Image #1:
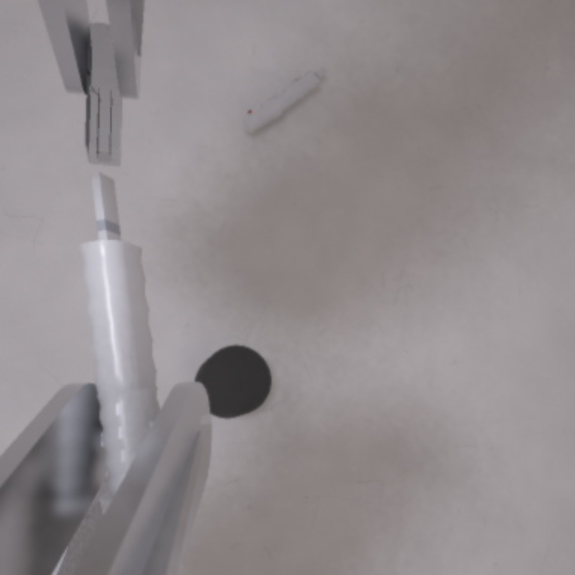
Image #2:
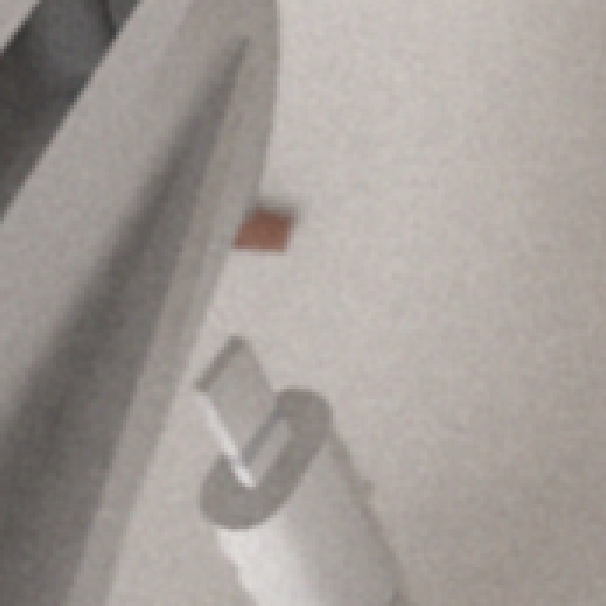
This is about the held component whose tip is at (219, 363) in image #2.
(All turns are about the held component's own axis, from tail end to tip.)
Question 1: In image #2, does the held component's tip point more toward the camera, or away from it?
toward
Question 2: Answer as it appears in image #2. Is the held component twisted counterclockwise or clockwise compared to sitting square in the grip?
clockwise
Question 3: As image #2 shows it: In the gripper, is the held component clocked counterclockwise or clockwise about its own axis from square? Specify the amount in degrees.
7.3° clockwise
